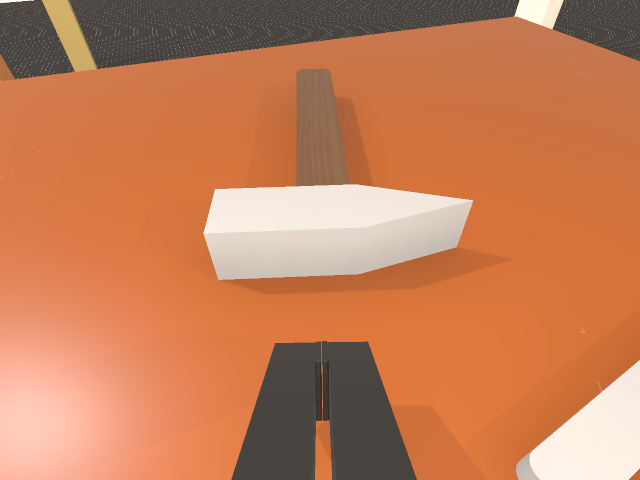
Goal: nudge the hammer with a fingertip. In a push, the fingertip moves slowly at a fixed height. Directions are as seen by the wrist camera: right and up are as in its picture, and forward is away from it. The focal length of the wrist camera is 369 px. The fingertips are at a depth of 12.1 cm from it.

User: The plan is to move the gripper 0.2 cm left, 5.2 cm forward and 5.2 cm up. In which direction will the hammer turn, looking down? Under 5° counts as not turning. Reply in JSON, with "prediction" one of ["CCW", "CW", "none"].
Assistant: {"prediction": "none"}

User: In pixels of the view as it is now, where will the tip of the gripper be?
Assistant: (317, 219)

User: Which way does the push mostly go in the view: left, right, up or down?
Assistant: up

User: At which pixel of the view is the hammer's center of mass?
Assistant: (317, 219)

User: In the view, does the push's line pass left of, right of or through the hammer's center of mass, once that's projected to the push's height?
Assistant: Through it
